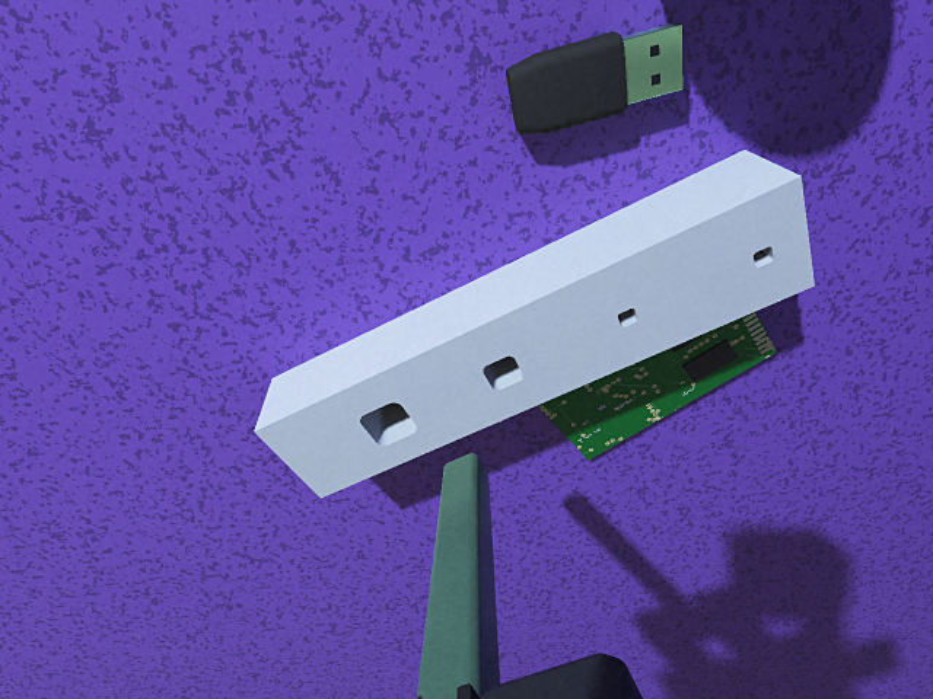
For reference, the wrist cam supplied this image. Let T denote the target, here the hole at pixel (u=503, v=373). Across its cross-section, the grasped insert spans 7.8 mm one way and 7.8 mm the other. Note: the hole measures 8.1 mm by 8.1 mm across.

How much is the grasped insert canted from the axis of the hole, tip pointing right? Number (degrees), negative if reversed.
+3
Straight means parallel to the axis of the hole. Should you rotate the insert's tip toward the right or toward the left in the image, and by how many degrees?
Toward the left, 3°
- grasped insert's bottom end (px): (466, 473)
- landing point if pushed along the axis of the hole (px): (457, 405)
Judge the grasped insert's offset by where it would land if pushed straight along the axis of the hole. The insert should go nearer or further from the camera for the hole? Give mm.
Nearer, 7.1 mm.
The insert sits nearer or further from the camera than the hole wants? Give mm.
Further, 7.1 mm.
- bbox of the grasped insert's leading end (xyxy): [441, 450, 491, 496]
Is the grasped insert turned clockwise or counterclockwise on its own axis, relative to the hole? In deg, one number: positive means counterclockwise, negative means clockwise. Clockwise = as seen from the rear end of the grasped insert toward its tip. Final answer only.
-1
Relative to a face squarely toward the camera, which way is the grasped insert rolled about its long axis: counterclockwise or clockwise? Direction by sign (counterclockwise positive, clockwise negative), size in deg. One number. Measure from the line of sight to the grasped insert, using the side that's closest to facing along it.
+27
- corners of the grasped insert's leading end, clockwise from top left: (441, 465), (475, 450), (491, 481), (457, 496)
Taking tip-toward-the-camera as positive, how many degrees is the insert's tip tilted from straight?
-20 degrees
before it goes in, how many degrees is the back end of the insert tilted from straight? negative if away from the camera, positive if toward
+20°
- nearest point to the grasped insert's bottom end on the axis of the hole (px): (519, 438)
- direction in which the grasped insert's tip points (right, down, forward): [0.01, -0.24, 0.97]
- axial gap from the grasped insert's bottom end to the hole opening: 0.0222 m
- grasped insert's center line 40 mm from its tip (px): (462, 610)
